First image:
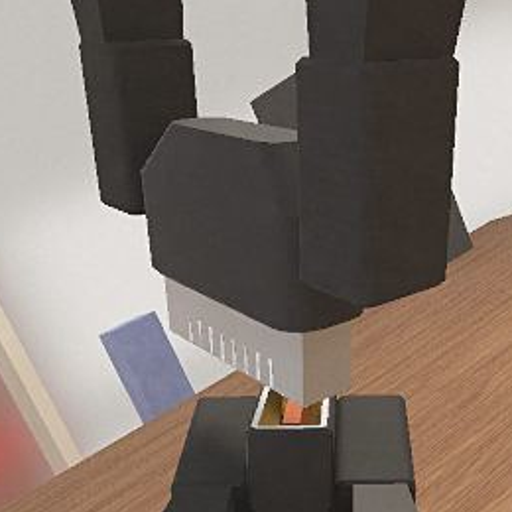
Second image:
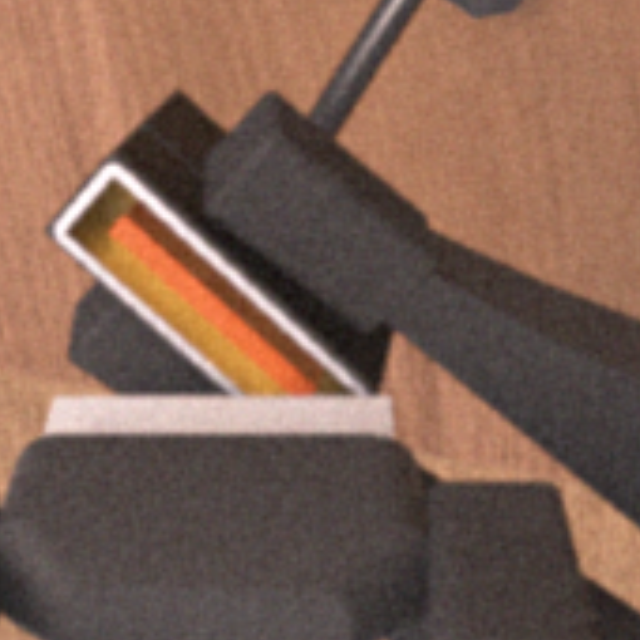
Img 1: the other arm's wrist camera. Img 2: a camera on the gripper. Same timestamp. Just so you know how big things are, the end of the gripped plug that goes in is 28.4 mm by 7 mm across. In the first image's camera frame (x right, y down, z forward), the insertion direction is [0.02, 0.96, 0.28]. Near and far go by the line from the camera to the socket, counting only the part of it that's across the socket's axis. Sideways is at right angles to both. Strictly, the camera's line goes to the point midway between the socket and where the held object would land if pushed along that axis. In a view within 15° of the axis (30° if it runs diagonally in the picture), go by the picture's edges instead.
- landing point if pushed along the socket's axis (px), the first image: (255,405)
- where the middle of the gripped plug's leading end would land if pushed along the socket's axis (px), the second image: (236,402)
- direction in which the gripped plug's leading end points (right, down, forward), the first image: [0.00, 0.90, 0.44]
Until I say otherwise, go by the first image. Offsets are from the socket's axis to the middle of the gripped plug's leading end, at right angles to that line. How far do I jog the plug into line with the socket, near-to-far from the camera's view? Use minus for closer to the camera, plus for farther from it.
+6.4 mm
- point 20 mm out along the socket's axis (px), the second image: (160,409)
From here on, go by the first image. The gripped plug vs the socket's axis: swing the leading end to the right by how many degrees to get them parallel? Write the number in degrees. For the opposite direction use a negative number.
0
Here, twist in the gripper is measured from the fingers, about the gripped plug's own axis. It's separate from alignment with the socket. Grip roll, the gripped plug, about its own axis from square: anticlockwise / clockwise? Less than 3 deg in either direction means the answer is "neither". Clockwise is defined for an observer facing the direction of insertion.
neither
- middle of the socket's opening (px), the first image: (296,388)
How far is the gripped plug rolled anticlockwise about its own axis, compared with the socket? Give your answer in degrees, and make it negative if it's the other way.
42
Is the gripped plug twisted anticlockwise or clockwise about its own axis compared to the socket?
anticlockwise
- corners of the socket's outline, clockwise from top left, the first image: (279,359), (327,359), (320,425), (257,426)
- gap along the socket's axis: 6.1 mm
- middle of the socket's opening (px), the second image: (212,315)
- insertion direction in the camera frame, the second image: [0.17, -0.43, 0.89]
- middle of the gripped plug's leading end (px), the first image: (253,358)
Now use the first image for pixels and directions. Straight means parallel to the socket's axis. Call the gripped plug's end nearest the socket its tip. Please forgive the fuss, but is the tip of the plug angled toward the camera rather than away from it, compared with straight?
No
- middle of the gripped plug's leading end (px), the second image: (223,430)
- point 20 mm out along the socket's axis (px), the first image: (291,236)
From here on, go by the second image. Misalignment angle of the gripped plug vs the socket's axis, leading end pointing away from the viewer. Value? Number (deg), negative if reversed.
-2
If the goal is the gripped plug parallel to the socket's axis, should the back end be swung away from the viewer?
no
